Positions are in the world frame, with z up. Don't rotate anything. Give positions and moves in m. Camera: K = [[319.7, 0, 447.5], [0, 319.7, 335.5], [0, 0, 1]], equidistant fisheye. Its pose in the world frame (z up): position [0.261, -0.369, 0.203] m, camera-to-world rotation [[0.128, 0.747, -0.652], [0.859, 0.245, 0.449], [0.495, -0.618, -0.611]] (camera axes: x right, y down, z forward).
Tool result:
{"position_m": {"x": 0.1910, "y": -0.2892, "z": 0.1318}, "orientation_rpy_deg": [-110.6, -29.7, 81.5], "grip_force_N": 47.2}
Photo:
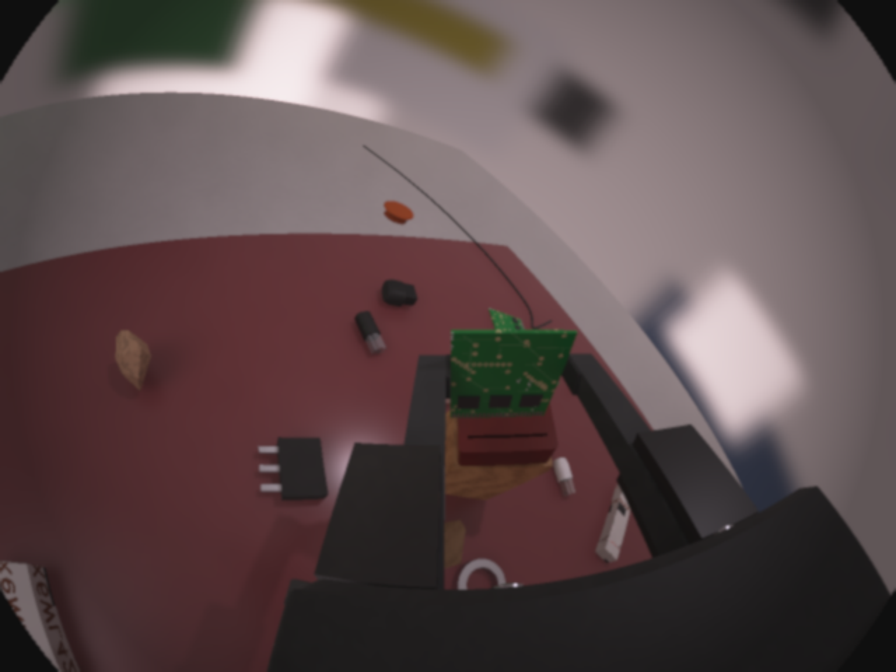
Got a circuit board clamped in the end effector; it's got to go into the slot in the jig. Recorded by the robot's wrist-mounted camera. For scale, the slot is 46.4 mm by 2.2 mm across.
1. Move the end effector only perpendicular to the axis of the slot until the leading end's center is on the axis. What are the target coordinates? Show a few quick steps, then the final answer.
Now at {"x": 0.1910, "y": -0.2892, "z": 0.1318}
Move by {"x": -0.0029, "y": 0.0094, "z": 0.0050}
x: 0.1910 - 0.0029 = 0.1881
y: -0.2892 + 0.0094 = -0.2798
z: 0.1318 + 0.0050 = 0.1368
So: {"x": 0.1881, "y": -0.2798, "z": 0.1368}
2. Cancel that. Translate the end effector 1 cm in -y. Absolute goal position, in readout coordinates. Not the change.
{"x": 0.1910, "y": -0.2992, "z": 0.1318}
